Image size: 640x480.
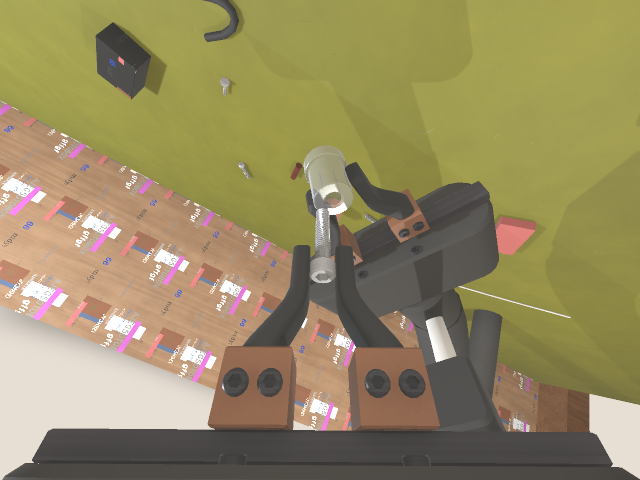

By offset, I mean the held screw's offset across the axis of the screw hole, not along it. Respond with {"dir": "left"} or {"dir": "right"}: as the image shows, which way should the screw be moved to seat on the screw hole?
{"dir": "right"}

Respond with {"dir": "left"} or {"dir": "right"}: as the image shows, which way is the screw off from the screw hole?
{"dir": "left"}

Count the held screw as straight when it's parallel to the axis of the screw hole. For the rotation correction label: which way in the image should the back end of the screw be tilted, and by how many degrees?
Right, 8.0°

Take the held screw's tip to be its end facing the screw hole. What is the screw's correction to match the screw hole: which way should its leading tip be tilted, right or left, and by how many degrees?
Left, 8.0 degrees

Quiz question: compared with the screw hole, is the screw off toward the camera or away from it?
Away from it

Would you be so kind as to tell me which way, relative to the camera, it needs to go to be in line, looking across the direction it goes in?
Toward the camera
